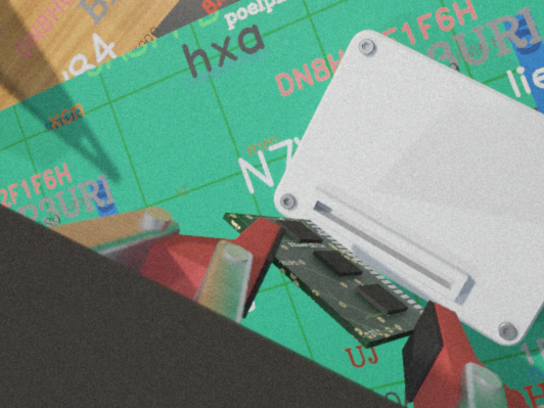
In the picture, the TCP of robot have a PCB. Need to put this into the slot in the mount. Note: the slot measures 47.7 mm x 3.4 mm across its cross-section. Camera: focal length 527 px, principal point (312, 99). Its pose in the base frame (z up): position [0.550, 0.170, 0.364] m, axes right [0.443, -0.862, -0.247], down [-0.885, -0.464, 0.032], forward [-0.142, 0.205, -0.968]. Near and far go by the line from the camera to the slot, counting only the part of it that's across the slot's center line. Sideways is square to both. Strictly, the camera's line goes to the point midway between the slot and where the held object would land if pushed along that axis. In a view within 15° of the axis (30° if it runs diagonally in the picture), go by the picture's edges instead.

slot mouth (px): (382, 243)
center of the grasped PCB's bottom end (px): (368, 268)
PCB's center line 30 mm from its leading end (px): (303, 271)
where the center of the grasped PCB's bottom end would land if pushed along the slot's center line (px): (378, 243)
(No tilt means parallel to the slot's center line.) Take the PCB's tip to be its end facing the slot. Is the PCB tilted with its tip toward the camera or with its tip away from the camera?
It's tilted 7° with its tip away from the camera.
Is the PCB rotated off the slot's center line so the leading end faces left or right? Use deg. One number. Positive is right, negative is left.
25
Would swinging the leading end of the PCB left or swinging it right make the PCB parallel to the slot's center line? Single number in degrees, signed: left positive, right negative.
25
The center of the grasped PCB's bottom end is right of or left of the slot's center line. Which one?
left
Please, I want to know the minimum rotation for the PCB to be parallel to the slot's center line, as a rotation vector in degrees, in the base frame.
[25, -4, 0]
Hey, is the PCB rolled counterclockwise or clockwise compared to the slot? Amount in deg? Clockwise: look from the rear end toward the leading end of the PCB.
counterclockwise, 1°
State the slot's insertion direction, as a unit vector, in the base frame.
[0.00, 0.00, -1.00]
